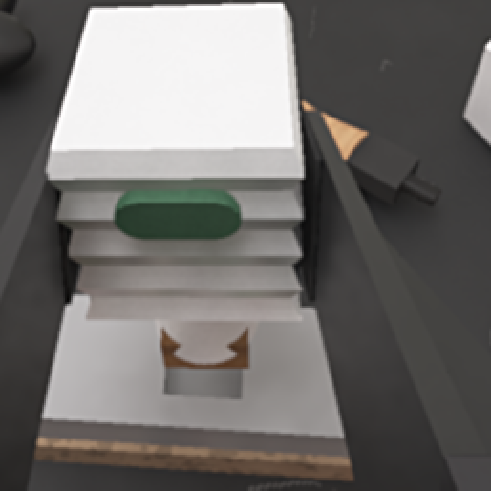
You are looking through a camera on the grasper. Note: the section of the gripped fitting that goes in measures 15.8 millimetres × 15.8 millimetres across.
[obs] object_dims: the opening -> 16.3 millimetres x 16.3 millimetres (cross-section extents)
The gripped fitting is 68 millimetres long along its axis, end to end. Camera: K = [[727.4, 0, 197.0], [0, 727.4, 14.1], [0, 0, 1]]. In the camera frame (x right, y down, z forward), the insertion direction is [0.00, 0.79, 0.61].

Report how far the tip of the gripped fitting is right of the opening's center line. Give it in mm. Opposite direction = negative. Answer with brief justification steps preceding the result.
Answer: Tip at (208, 330), opening at (204, 358)
Gap along the axis ≈ 19.8 mm
Pushed straight in, it lands at (207, 379)
Its miss has a component of 3.7 px right
Scale that way ≈ 4.65 px/mm
Offset = 3.7 / 4.65 = 0.8 mm
Final answer: 0.8
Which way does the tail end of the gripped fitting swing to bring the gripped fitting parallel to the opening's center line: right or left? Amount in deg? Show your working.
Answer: Tip at (208, 330)
50 mm back along its center line: (188, 155)
If it were straight, that would be at (212, 159)
The difference has a component of 23.7 px left
At about 6.47 px/mm, that's 23.7 / 6.47 = 3.7 mm
Its tail end leans asin(3.7 / 50) = 4° that way, so its tip points right
Final answer: 4° right
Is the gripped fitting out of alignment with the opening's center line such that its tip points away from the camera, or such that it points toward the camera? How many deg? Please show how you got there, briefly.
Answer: Tip at (208, 330)
50 mm back along its center line: (188, 155)
If it were straight, that would be at (212, 159)
The difference has a component of 4.3 px away from the camera
At about 4.95 px/mm, that's 4.3 / 4.95 = 0.9 mm
Its tail end leans asin(0.9 / 50) = 1° that way, so its tip points toward the camera
Final answer: 1° toward
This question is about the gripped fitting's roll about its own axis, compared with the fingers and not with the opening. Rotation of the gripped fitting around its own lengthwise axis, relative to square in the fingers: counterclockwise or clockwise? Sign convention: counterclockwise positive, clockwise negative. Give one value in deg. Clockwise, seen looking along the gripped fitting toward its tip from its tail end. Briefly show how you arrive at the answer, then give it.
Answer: Across its tip, its midline runs from (170, 330) to (247, 331)
Square in the fingers, that would run from (170, 332) to (247, 328)
So it's rolled about 4° clockwise
Final answer: -4
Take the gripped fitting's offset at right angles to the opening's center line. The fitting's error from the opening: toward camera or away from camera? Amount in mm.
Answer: Toward camera, 4.5 mm.
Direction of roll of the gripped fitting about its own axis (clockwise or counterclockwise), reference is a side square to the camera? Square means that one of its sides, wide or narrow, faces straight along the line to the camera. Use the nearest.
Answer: clockwise
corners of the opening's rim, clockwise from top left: (170, 321), (242, 325), (241, 399), (163, 394)
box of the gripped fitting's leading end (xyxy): [167, 295, 247, 369]
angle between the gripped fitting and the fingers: 72°
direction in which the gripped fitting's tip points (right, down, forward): [0.07, 0.80, 0.59]
